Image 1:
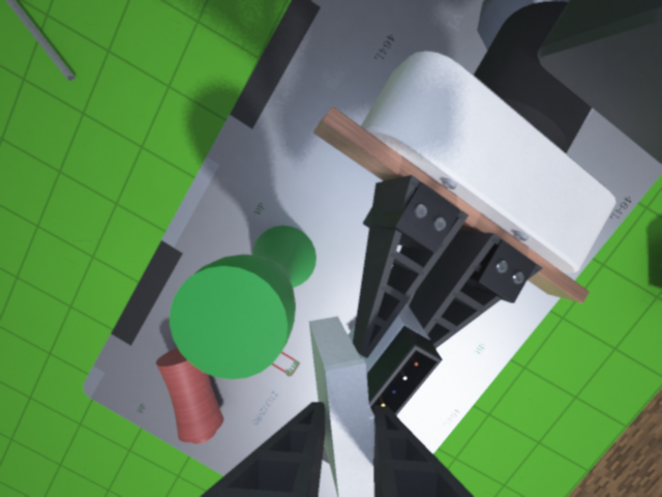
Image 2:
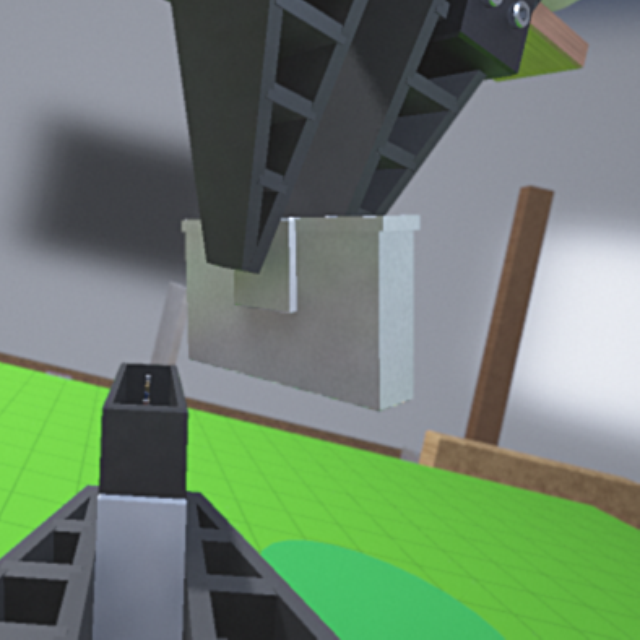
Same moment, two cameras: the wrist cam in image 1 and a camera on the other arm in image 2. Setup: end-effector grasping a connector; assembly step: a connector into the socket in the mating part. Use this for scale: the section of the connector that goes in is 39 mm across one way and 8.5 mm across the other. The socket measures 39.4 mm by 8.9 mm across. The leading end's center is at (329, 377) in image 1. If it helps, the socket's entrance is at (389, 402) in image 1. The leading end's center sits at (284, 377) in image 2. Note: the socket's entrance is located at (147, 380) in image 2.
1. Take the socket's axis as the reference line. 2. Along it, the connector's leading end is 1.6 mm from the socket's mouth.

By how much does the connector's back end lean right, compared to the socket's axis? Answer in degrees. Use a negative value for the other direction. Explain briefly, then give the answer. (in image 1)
Leading end at (329, 377)
20 mm back along its center line: (345, 423)
If it were straight, that would be at (337, 428)
The difference has a component of 9.6 px right
At about 4.03 px/mm, that's 9.6 / 4.03 = 2.4 mm
Its back end leans asin(2.4 / 20) = 7° that way, so its leading end points left
Answer: 7

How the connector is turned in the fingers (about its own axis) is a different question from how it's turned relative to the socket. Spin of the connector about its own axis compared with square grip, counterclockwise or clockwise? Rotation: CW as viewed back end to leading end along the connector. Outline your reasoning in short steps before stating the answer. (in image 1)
Across its leading end, its midline runs from (315, 380) to (343, 374)
Square in the fingers, that would run from (315, 378) to (343, 375)
So it's rolled about 6° counterclockwise
Answer: Counterclockwise

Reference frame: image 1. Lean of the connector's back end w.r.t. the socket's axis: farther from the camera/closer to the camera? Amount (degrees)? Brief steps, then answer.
If it were straight, the connector would be seen about 38° from end-on
It's seen about 36° from end-on
Its back end leans 38 - 36 = 2° closer to the camera, so its leading end points farther from the camera
Answer: 2 deg closer

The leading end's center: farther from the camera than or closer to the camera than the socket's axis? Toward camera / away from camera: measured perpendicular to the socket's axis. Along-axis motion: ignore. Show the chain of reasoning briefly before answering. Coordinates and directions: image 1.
Image 1: leading end at (329, 377), socket at (389, 402)
Image 2: leading end at (284, 377), socket at (147, 380)
Let g be the gap along the axis, d the offset away from image 1's camera, and s the offset to the right in image 1
s ≈ -16.1 mm
In image 1 it looks -11.9 mm out along the axis: 0.68 g + 0.73 d + 0.07 s = -11.9
In image 2 it looks 1.7 mm out along the axis: 0.99 g + 0.11 d - 0.12 s = 1.7
Solving: g = 1.6 mm, d = -16.2 mm
Answer: Closer

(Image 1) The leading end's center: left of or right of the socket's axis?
Left

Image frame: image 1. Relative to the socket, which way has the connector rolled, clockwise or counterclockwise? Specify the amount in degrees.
38 deg counterclockwise

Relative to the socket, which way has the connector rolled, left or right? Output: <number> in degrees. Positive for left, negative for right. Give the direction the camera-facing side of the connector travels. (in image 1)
38
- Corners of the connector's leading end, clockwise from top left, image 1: (308, 320), (337, 315), (348, 427), (321, 434)
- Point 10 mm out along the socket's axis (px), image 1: (398, 426)
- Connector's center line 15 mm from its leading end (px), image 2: (283, 287)
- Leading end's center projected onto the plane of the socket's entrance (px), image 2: (284, 386)
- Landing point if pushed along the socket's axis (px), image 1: (328, 373)
